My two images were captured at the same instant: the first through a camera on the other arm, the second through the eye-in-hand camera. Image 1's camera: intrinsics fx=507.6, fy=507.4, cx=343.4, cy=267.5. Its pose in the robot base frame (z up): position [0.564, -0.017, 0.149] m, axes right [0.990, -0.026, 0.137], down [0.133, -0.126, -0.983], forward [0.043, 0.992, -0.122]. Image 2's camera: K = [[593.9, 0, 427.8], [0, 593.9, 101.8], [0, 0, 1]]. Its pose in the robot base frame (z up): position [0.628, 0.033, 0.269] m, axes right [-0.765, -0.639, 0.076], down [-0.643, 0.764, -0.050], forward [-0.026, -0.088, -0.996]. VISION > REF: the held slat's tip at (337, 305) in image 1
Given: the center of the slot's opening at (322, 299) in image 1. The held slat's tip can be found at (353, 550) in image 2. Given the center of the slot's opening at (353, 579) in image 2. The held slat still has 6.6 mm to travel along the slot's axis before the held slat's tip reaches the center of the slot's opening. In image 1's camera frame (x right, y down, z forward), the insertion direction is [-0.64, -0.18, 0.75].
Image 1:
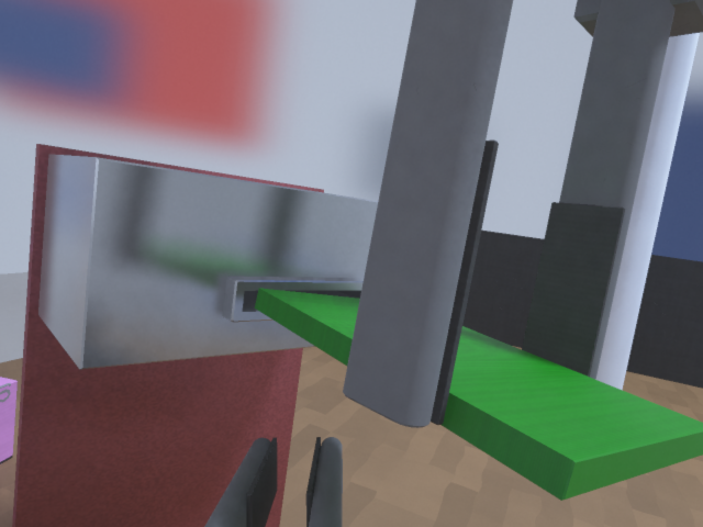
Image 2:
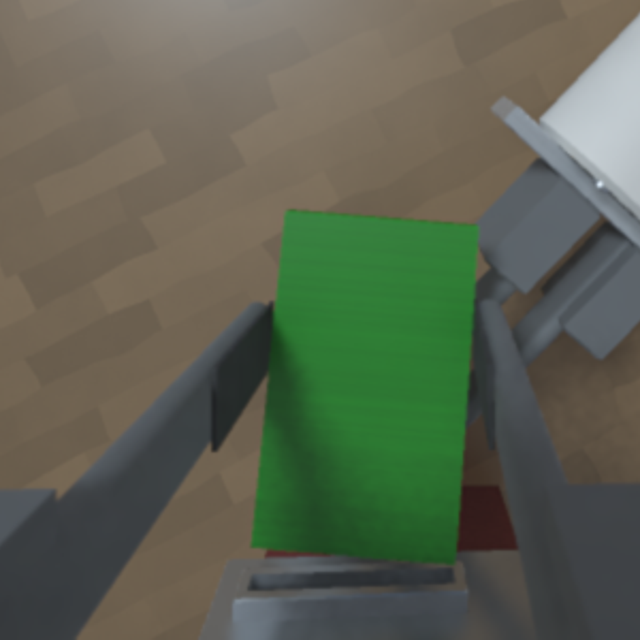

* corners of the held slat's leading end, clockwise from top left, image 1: (258, 287), (404, 302), (400, 319), (254, 308)
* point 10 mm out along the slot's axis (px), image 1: (345, 308)
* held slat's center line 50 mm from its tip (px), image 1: (494, 380)
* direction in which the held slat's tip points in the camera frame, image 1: [-0.58, -0.22, 0.78]
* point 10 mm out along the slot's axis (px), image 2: (354, 535)
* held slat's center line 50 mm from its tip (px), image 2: (372, 332)
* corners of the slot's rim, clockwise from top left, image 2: (251, 574), (453, 567), (456, 583), (246, 591)
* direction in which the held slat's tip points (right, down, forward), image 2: [-0.08, 0.99, -0.10]
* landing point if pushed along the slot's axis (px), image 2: (353, 579)
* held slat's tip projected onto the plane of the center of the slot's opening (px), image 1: (322, 299)
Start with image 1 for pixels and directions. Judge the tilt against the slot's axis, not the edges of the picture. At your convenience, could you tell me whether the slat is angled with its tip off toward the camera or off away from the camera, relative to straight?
Away
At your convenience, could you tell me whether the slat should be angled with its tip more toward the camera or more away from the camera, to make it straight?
Toward
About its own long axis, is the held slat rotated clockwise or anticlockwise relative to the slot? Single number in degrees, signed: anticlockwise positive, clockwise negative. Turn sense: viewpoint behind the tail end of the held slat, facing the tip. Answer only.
-5
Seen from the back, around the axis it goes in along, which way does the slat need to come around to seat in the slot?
Counterclockwise
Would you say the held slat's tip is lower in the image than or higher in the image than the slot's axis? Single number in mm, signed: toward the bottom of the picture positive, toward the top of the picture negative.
-0.1
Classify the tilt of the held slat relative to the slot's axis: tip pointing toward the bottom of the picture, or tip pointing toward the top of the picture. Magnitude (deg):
up, 3°
